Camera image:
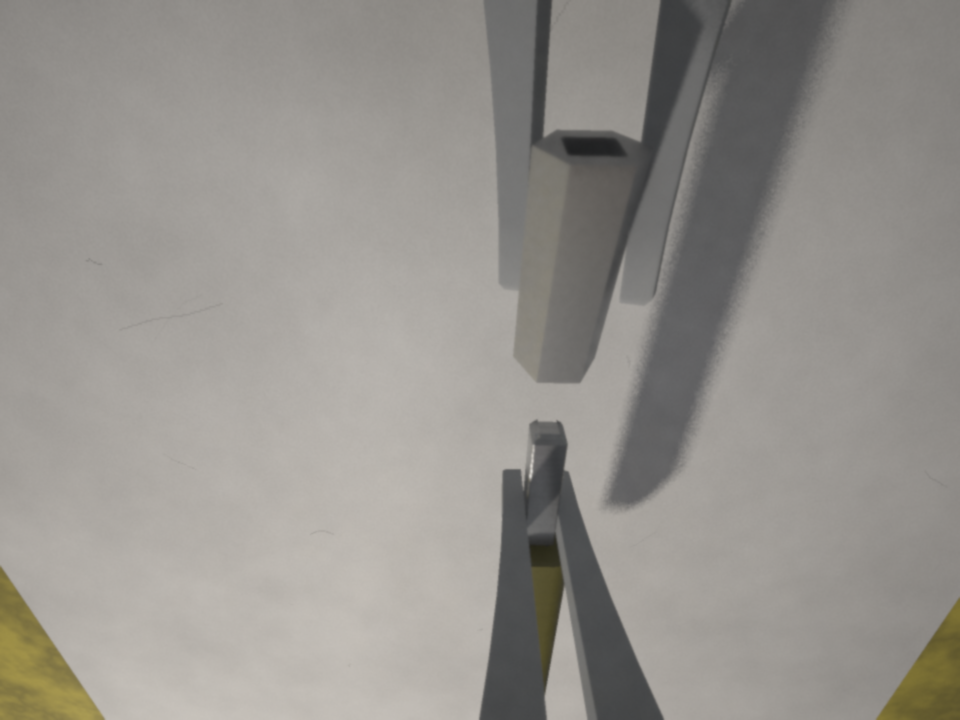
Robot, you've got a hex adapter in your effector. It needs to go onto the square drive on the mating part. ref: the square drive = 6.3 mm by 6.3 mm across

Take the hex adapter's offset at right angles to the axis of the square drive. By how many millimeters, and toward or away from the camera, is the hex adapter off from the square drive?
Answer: 2.9 mm away from the camera.
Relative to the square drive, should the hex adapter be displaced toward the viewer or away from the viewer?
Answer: Toward the viewer
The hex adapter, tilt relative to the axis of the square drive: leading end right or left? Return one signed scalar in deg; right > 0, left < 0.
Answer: -3.1
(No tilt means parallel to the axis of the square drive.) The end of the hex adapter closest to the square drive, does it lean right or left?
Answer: It leans left.
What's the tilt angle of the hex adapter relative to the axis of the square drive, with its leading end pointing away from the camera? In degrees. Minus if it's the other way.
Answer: 15.1
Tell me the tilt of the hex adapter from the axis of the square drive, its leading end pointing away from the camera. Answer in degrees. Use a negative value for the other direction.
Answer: 15.1
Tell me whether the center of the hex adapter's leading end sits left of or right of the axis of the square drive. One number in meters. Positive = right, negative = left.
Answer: -0.0005
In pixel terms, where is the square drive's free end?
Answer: [548, 427]
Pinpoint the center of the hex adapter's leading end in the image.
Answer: [553, 358]
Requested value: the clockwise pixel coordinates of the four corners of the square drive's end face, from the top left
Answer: [532, 418], [560, 419], [565, 437], [535, 436]
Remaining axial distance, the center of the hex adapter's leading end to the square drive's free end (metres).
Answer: 0.0126 m
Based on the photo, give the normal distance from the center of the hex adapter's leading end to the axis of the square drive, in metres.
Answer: 0.0029 m
